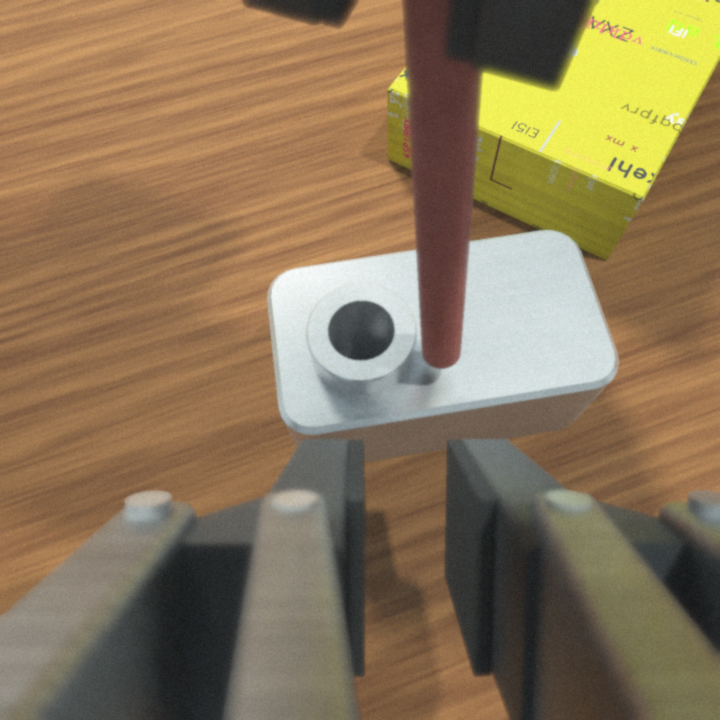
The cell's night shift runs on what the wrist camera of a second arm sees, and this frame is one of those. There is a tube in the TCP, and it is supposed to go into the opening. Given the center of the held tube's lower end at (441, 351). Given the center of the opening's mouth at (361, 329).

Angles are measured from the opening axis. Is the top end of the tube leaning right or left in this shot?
Left.

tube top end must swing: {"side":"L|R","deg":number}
{"side":"R","deg":4}

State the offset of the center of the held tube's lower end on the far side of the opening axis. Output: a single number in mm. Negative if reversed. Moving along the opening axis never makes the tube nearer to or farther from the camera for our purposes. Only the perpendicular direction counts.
-5.0

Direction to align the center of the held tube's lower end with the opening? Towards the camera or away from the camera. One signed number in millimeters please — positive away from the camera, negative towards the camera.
5.0

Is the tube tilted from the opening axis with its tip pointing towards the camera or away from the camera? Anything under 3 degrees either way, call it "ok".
ok

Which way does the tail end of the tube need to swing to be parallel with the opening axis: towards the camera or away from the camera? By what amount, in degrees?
Towards, 1 degree
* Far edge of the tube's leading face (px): (441, 333)
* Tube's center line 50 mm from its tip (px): (443, 193)
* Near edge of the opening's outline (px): (358, 360)
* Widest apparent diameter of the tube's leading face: 39 px
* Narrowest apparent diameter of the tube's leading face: 35 px
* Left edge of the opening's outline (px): (327, 328)
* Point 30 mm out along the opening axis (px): (354, 253)
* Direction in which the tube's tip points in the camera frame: [0.10, 0.43, 0.90]
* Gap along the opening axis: 1.9 mm
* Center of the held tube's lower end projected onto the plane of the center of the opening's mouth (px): (440, 354)
